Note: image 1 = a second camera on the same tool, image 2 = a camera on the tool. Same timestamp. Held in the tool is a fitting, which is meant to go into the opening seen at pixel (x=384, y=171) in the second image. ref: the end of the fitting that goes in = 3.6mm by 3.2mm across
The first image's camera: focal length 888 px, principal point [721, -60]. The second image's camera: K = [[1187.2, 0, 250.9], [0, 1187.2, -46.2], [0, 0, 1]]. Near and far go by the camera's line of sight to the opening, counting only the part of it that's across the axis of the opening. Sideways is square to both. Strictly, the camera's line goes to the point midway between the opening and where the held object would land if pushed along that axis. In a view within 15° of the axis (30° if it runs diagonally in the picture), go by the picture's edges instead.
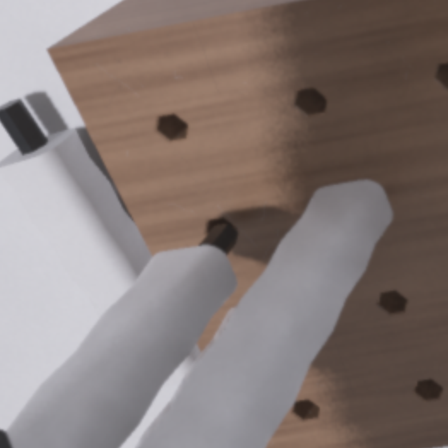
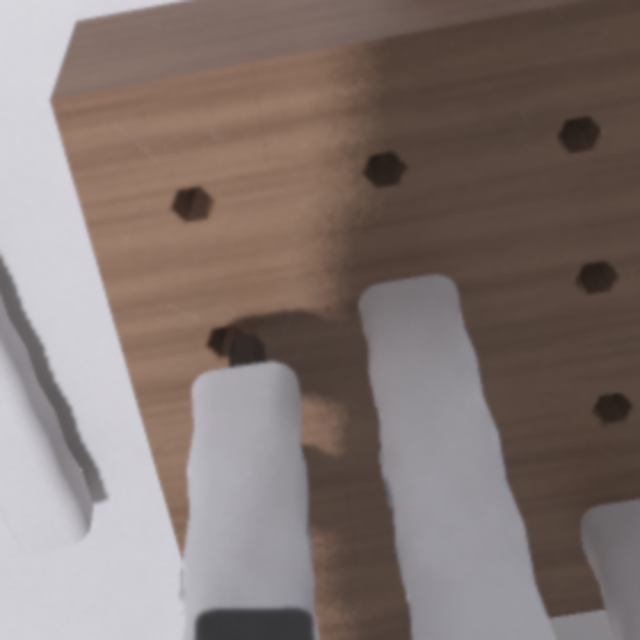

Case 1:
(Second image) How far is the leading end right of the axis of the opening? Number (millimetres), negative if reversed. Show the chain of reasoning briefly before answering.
Leading end at [247, 346], opening at [384, 171]
Gap along the axis ≈ 2.0 mm
Pushed straight in, it lands at [246, 334]
Its miss has a component of 153.3 px left
Scale that way ≈ 10.3 px/mm
Offset = 153.3 / 10.3 = 14.9 mm
Answer: -14.9
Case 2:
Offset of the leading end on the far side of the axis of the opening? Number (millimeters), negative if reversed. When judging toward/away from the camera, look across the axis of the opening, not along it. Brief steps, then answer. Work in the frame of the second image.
The second image: leading end at [247, 346], opening at [384, 171]
The first image: leading end at [226, 233], opening at [310, 102]
Let g be the gap along the axis, d the offset away from the second image's camera, and s the offset to the right in the second image
s ≈ -14.9 mm
In the second image it looks 13.8 mm out along the axis: 0.51 g + 0.85 d + 0.11 s = 13.8
In the first image it looks 2.5 mm across the axis (right is positive): 0.74 d + 0.67 s = 2.5
Solving: g = 2.2 mm, d = 16.9 mm
Answer: 16.9
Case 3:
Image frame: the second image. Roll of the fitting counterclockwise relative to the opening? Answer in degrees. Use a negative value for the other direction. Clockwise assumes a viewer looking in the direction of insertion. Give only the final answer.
-2
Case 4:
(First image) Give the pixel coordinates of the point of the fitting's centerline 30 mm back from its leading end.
[70, 430]
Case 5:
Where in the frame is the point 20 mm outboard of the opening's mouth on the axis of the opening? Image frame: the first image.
[229, 199]
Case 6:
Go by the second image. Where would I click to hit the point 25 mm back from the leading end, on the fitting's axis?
[248, 554]
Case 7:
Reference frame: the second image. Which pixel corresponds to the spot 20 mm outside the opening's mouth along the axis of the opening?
[413, 301]
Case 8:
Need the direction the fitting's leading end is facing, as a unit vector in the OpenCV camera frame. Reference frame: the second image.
[-0.01, -0.34, 0.94]
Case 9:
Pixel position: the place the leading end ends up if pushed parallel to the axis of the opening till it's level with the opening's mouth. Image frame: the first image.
[233, 224]
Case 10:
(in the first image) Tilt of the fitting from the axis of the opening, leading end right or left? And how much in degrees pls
0°
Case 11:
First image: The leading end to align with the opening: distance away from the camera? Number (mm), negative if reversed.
-22.5
